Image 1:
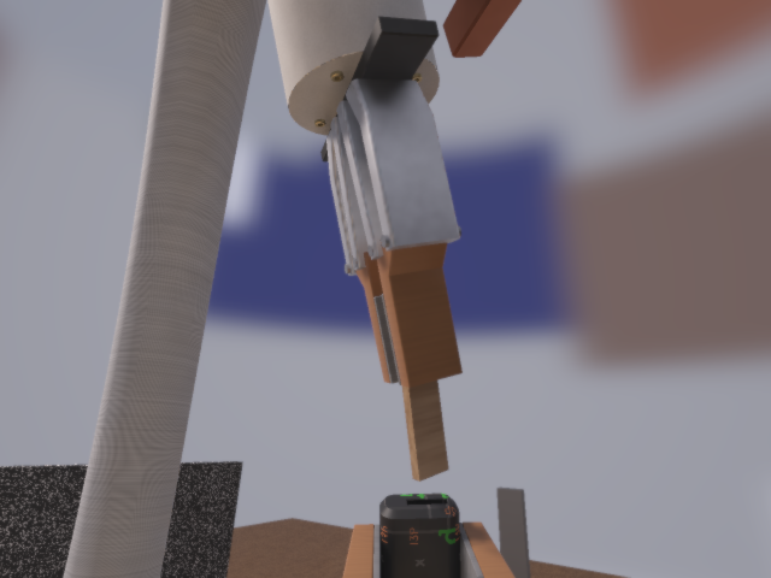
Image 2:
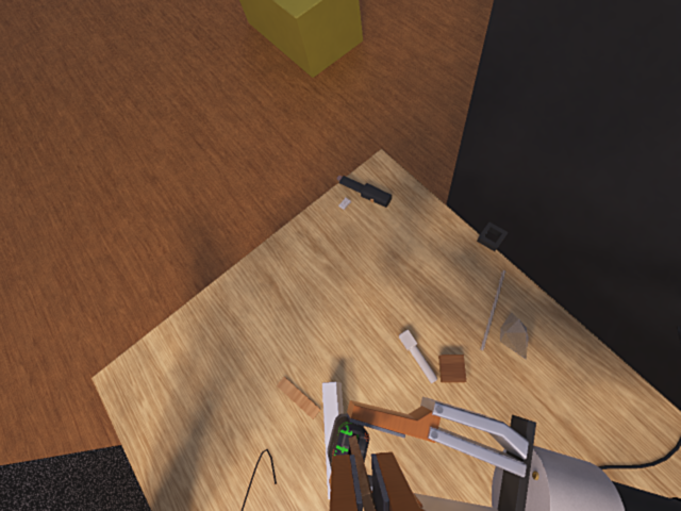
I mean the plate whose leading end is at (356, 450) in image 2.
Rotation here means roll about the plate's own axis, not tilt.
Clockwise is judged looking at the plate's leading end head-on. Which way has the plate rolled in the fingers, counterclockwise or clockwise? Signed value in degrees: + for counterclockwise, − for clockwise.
-16

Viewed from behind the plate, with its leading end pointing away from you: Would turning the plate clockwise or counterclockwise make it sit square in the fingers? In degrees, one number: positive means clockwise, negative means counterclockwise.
16

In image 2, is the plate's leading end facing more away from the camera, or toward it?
away

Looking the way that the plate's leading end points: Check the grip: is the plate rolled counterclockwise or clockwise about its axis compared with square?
counterclockwise
